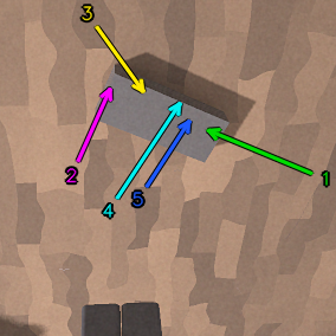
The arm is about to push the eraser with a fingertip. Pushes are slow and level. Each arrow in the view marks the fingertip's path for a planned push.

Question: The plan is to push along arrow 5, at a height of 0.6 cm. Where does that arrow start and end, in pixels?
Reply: From [147, 186] to [189, 121]

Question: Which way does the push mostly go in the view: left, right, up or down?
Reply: up

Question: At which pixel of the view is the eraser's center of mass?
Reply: [161, 115]

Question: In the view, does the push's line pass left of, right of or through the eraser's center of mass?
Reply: Right of it

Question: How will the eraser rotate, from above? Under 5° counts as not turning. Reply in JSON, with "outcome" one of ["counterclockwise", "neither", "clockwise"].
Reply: {"outcome": "counterclockwise"}
